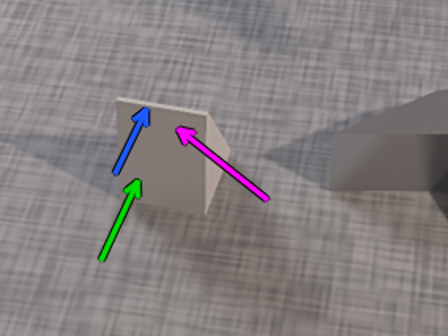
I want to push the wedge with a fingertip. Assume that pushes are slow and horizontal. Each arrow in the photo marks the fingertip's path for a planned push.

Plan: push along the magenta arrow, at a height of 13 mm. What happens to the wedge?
It slides, and turns counterclockwise by about 45° (seen from above).
